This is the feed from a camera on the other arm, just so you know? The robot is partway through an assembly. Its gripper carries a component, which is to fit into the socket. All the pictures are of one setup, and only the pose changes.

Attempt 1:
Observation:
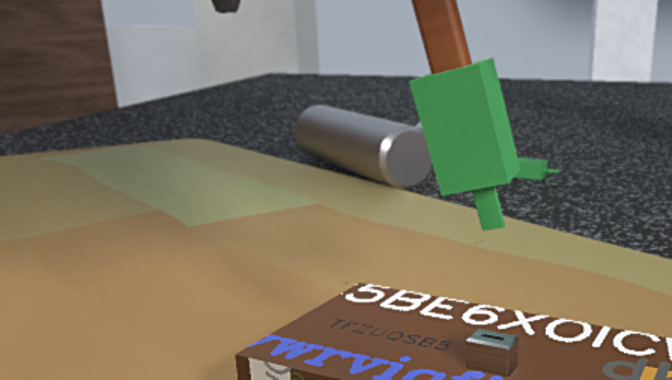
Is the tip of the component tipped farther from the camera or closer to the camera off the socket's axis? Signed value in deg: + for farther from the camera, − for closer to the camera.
0

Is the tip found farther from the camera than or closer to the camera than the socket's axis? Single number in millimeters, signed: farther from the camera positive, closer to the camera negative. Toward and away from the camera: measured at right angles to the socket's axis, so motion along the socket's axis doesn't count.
-1

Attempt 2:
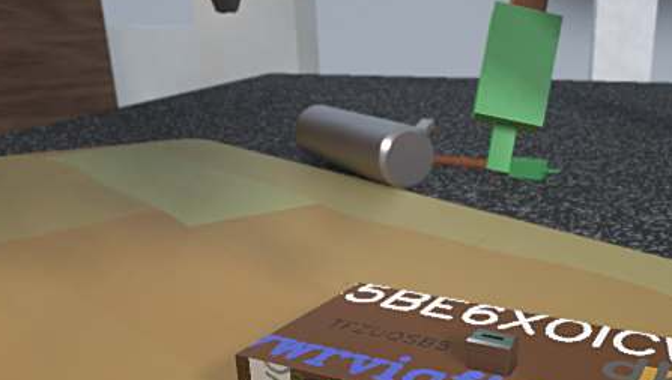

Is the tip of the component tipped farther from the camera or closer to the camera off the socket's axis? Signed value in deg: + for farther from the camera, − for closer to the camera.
-17

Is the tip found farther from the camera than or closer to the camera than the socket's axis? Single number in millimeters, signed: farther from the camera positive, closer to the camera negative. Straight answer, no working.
4

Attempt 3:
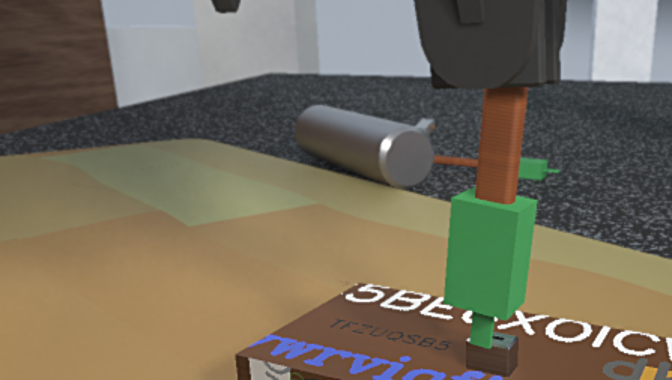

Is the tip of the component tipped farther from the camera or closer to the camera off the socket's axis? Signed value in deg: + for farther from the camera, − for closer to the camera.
2

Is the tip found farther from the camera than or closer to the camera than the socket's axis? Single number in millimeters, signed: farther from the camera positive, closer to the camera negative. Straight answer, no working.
-4

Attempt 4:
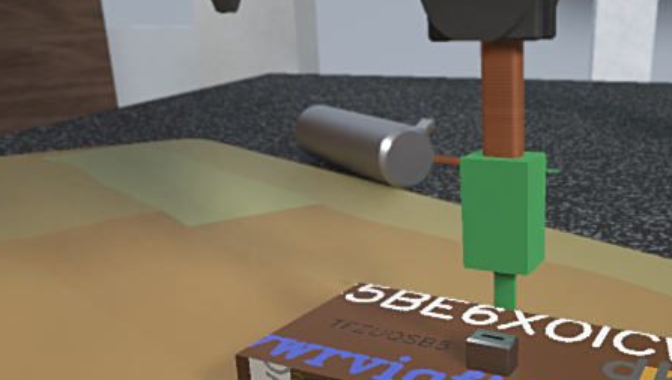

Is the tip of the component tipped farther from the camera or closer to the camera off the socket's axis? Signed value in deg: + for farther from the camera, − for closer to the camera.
0

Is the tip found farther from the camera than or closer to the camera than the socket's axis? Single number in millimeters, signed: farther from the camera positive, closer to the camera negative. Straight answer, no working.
-2

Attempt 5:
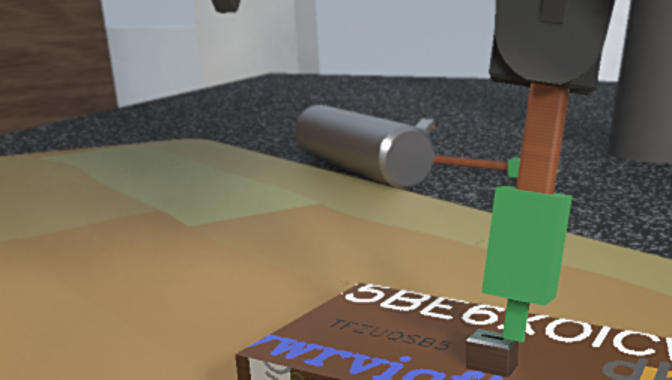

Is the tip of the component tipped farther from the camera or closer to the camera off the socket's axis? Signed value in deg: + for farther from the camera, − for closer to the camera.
-9

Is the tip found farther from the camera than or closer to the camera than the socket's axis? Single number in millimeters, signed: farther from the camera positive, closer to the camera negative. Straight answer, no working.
-1
